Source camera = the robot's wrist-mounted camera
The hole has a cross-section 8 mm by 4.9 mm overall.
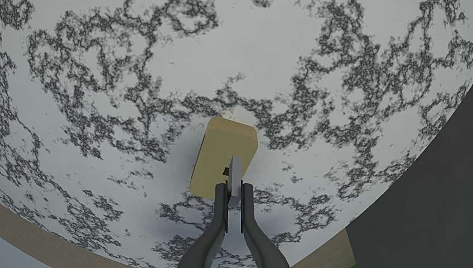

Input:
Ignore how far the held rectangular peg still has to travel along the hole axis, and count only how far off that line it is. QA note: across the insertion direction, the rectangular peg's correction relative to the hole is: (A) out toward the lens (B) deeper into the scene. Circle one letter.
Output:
B
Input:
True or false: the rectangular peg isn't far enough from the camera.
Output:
True
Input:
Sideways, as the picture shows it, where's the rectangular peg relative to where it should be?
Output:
Too far right
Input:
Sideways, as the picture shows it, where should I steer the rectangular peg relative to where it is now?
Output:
Further left
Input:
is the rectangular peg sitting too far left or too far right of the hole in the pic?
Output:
too far right
